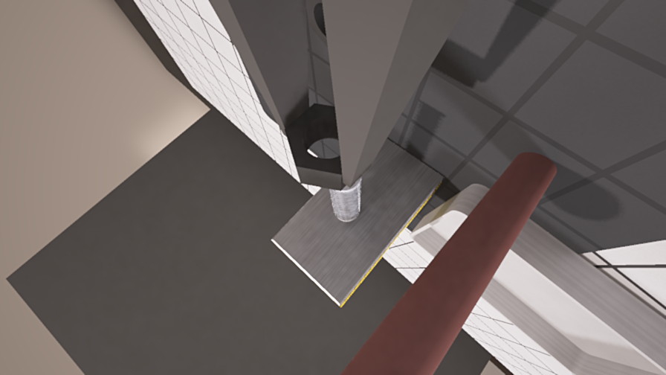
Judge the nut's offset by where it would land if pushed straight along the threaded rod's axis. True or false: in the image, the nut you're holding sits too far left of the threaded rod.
True
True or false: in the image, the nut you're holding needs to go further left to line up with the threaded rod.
False
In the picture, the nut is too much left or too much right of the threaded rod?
Too much left
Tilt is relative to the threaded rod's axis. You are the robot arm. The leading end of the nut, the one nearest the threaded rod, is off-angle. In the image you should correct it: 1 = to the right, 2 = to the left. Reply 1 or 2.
1
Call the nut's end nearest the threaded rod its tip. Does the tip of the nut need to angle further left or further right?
Further right
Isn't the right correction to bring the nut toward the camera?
No
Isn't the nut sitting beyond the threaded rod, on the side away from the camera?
No
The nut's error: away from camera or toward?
Toward the camera.
